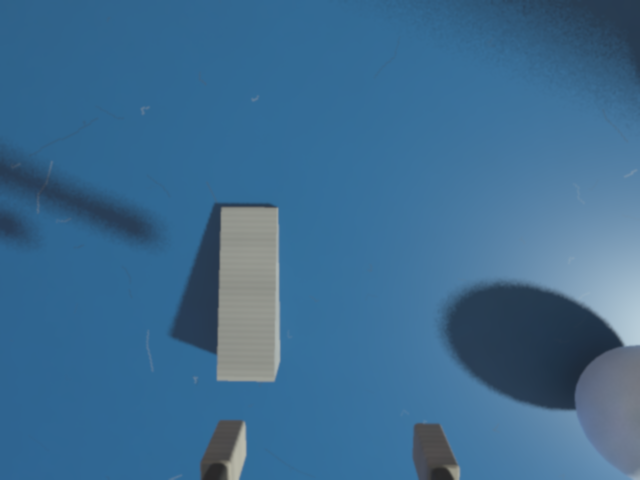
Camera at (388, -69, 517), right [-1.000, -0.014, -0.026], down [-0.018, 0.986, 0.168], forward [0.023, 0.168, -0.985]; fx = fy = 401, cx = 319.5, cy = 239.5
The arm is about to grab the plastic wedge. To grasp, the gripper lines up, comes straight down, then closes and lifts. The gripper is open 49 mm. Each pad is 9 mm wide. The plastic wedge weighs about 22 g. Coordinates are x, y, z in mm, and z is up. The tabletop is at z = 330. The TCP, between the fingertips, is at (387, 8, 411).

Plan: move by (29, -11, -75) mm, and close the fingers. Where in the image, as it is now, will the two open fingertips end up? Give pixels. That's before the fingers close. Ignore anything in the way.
(217, 312) and (319, 313)

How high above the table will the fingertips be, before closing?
6 mm

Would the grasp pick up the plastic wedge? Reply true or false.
true
